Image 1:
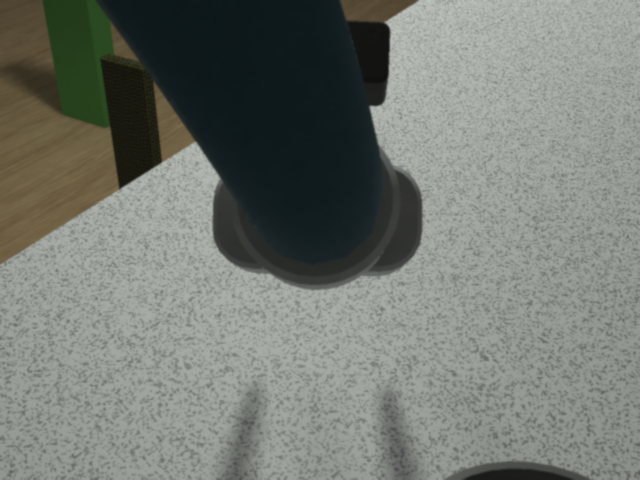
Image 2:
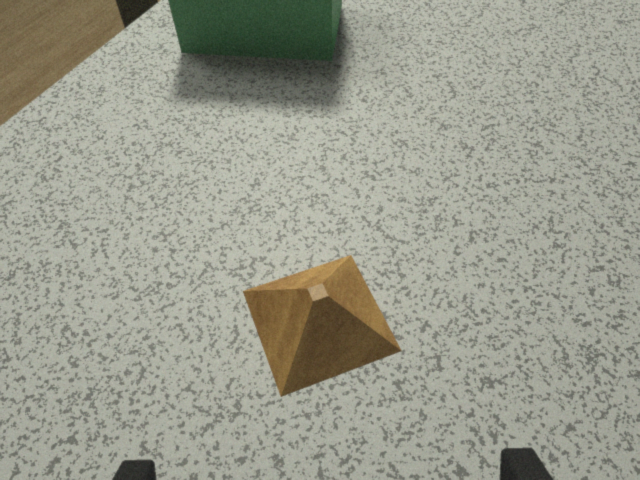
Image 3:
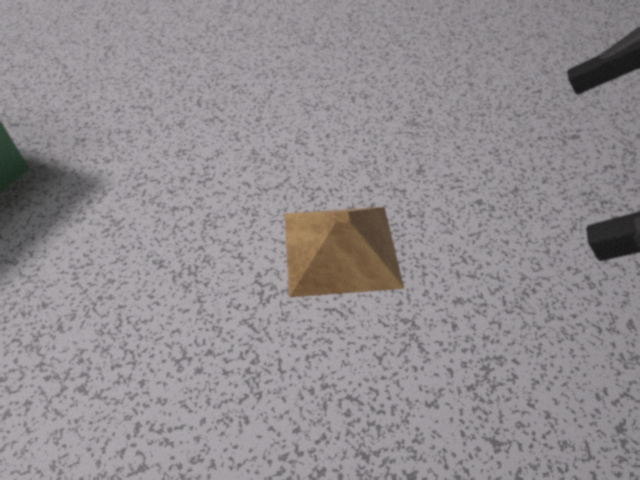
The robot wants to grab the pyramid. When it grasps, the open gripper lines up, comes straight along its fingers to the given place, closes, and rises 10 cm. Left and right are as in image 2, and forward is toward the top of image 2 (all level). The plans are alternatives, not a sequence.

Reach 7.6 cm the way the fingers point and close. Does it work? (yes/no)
no

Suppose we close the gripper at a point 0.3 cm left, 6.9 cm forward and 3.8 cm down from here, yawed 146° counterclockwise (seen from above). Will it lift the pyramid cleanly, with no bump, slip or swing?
No

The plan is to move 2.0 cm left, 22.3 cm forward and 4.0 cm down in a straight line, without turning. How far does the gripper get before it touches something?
About 22.0 cm
